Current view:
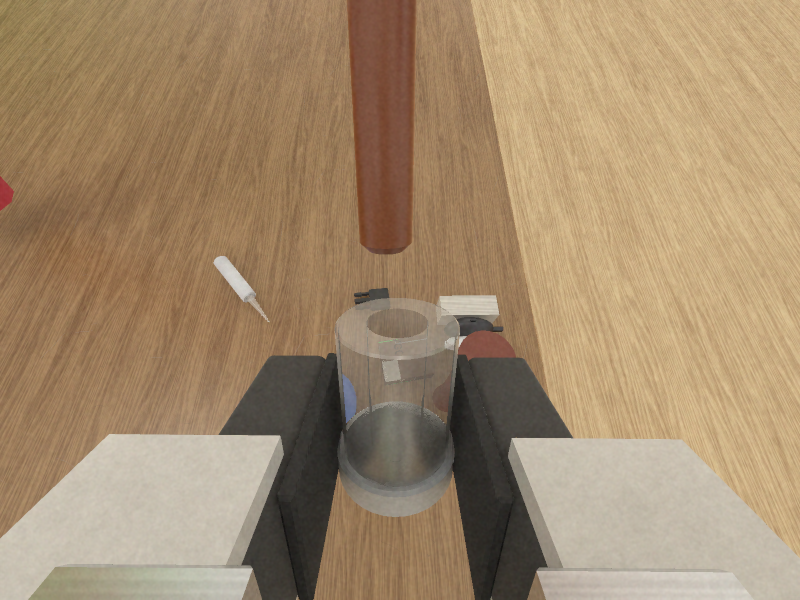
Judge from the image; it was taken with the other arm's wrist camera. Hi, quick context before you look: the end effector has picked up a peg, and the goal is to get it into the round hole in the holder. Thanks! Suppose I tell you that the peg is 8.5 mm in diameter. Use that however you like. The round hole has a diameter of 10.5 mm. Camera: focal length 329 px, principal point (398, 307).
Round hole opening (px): (397, 322)
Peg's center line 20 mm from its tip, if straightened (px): (385, 106)
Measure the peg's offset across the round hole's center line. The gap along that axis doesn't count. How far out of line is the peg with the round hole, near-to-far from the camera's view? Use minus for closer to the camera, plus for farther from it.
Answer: +3 mm
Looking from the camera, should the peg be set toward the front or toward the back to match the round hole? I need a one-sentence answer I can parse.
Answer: It should be set toward the front.
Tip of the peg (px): (386, 249)
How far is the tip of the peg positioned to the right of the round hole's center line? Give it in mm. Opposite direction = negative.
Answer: -2
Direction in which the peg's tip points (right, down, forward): [0.00, 0.90, 0.44]
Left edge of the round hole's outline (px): (366, 322)
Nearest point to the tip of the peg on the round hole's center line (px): (398, 255)
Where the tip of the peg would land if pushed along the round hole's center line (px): (386, 313)
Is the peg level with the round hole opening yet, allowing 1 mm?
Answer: No
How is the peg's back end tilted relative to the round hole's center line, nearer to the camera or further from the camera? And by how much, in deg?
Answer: 1 degree nearer
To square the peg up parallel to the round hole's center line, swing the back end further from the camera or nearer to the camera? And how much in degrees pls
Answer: 1 degree further
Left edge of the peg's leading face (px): (368, 249)
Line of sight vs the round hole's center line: 62 degrees
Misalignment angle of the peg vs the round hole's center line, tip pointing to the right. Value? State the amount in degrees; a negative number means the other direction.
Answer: 1
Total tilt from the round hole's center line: 1 degree
